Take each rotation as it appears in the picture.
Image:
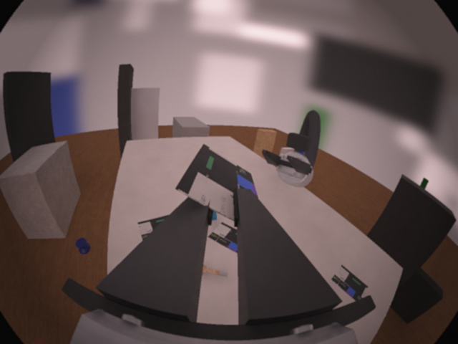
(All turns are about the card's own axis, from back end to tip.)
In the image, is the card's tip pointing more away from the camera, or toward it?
away
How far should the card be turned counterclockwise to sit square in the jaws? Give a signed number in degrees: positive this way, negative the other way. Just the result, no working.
30.0
